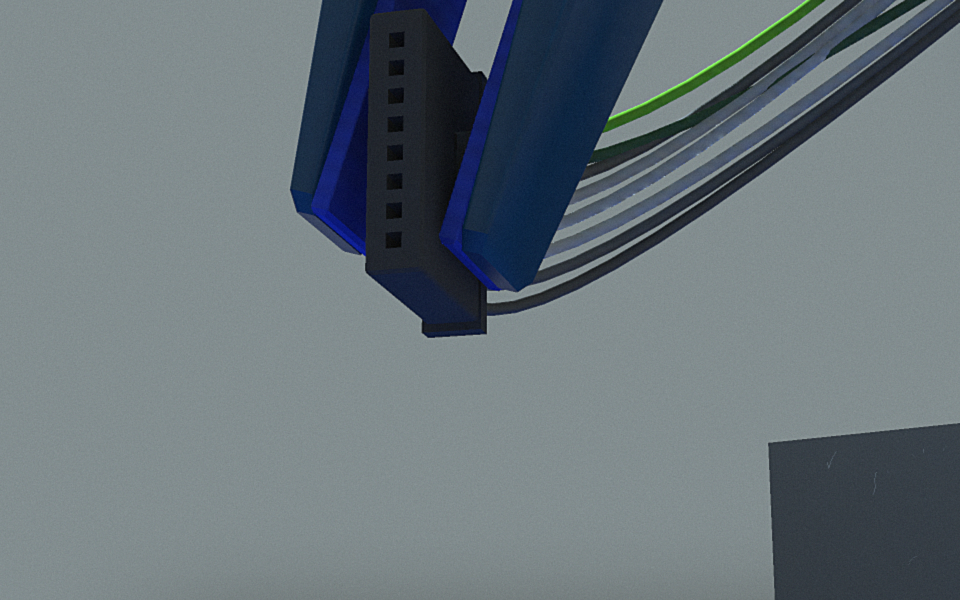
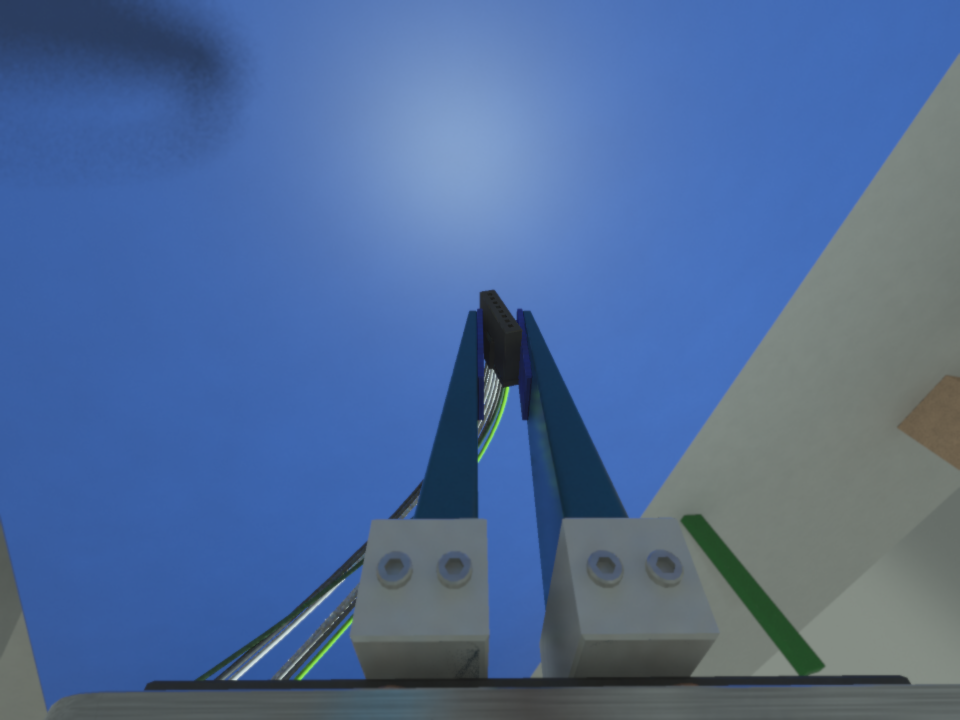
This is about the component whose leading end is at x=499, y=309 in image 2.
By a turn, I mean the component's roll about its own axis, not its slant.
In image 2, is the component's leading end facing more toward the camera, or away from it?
Toward
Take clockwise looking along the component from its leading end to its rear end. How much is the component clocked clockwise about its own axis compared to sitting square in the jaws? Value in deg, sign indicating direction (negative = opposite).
-17
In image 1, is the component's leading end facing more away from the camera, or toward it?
Toward
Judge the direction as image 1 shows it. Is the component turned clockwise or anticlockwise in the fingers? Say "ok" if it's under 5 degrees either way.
Anticlockwise
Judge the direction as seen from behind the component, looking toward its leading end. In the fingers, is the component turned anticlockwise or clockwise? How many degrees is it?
17 degrees clockwise
